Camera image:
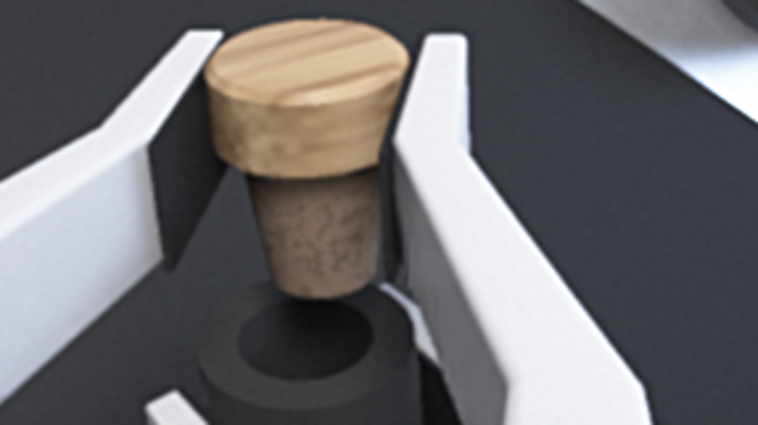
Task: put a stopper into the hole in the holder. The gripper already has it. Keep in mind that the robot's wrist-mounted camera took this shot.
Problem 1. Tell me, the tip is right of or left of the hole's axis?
right
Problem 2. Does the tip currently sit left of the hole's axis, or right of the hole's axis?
right
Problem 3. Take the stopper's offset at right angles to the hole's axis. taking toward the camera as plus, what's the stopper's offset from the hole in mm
-2.1 mm
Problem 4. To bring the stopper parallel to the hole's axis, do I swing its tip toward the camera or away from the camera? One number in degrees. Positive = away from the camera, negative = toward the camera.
3
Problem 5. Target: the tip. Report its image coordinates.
(323, 268)
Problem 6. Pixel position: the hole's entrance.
(305, 337)
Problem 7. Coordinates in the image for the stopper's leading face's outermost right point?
(376, 263)
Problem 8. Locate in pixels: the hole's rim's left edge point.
(237, 343)
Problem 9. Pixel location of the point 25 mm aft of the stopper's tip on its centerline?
(307, 79)
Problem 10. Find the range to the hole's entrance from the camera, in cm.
16.8 cm
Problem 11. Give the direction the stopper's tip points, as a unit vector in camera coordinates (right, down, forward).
[-0.02, 0.93, 0.35]
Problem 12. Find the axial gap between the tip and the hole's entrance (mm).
8.6 mm
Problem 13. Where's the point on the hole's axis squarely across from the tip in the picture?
(298, 280)
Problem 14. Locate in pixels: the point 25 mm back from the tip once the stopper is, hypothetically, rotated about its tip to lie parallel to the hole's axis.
(306, 84)
